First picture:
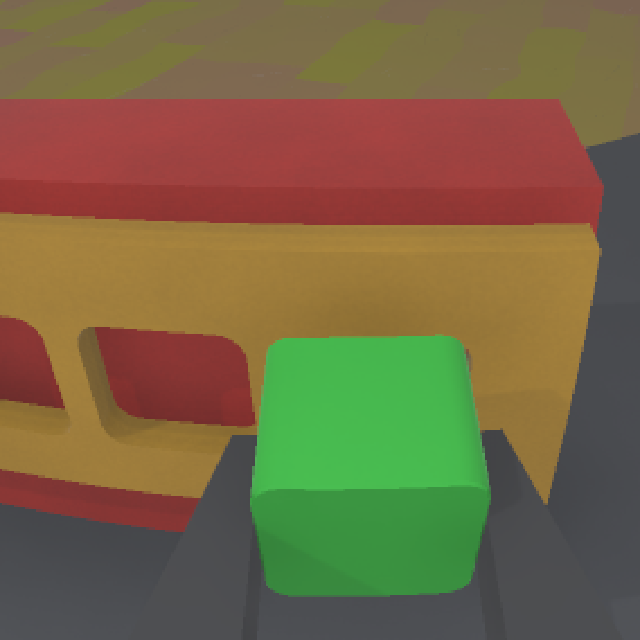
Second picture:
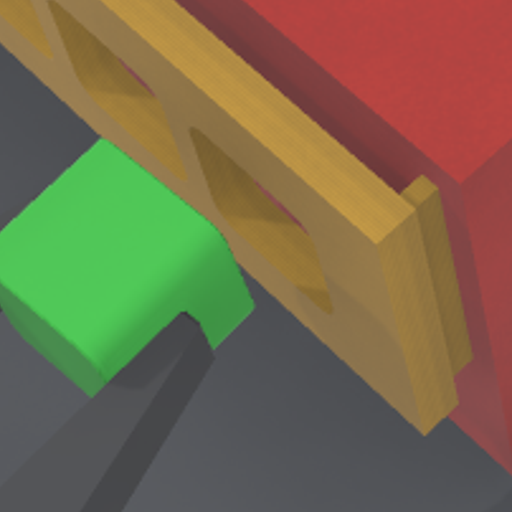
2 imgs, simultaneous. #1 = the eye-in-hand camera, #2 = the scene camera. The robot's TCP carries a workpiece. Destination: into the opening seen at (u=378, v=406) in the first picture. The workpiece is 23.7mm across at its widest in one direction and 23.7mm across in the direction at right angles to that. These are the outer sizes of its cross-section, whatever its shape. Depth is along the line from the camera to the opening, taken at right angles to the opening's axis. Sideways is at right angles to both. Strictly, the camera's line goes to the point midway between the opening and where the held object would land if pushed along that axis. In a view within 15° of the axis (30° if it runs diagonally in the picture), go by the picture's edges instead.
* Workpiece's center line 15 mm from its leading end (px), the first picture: [368, 498]
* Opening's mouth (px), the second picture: [261, 221]
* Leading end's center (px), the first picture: [365, 402]
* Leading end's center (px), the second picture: [179, 223]

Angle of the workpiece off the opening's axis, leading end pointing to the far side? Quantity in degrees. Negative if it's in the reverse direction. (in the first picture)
-2.8

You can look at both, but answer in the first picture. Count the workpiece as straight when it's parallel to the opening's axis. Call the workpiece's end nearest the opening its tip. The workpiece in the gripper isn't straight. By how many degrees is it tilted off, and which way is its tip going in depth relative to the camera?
2.8°, tip toward the camera

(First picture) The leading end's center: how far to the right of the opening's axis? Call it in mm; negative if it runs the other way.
-2

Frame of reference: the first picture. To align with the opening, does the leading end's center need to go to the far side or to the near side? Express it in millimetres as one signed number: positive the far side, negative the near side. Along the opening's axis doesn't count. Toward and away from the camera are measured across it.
11
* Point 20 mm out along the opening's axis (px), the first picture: [374, 514]
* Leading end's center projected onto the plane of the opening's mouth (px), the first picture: [368, 349]
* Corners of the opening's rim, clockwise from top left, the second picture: [183, 116], [310, 229], [337, 325], [217, 214]
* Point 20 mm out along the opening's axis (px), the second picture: [144, 320]

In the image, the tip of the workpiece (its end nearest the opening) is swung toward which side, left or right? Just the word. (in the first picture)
left
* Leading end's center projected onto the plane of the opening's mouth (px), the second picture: [240, 172]
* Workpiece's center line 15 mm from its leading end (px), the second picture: [93, 307]

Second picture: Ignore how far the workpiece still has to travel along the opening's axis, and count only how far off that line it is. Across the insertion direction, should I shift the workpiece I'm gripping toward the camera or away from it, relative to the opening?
I should shift it away from the camera.
